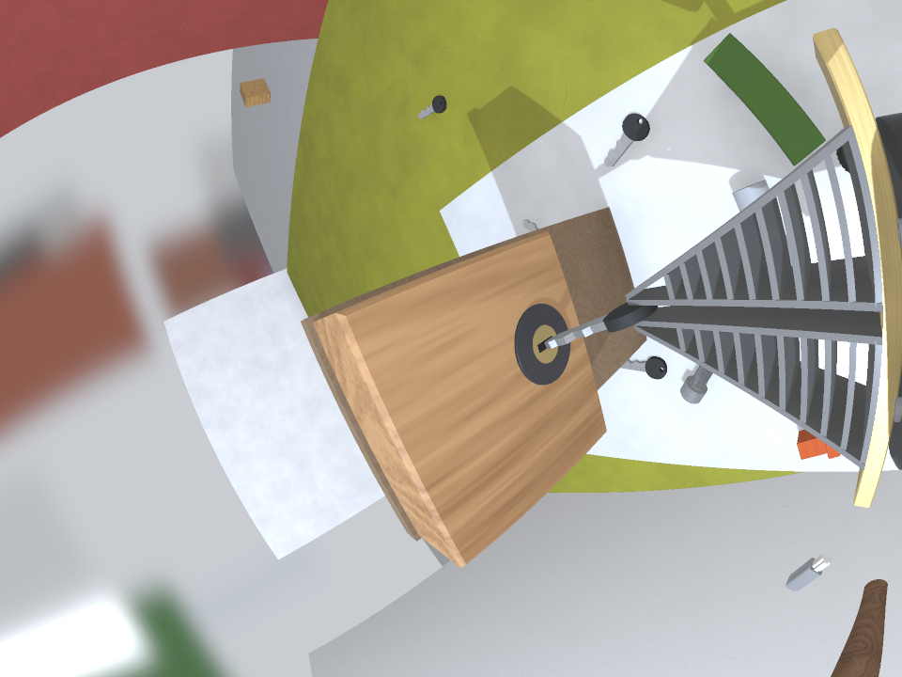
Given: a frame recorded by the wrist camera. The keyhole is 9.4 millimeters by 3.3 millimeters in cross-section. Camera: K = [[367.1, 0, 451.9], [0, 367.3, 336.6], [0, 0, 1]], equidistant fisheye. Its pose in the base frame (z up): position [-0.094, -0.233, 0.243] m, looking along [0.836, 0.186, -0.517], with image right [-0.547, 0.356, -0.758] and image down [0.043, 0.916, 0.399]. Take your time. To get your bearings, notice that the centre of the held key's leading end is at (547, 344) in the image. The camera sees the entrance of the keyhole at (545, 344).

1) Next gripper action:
Tilt the held key's back end 14° toward the bottom of the picture and 2° to the near side, pivoting on its tip. Move the held key 2 mm to the far side. Then slide it straight in.
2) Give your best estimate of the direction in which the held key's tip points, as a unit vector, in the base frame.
[0.97, 0.21, 0.13]
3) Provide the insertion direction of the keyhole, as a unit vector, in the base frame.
[1.00, 0.00, 0.00]
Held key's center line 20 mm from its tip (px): (589, 328)
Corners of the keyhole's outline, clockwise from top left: (537, 345), (551, 335), (554, 343), (539, 353)
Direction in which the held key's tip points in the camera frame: [-0.55, 0.29, 0.78]
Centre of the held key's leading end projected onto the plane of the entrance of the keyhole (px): (542, 344)
